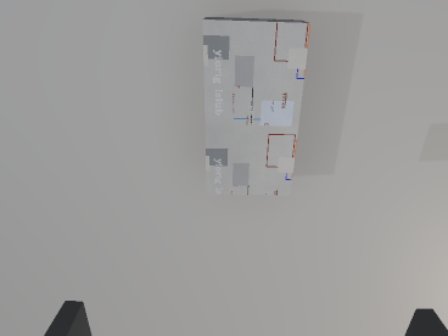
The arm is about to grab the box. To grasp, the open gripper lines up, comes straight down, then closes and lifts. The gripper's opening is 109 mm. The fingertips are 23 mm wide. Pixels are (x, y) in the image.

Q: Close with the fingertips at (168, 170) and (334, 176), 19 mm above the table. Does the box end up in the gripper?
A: Yes.
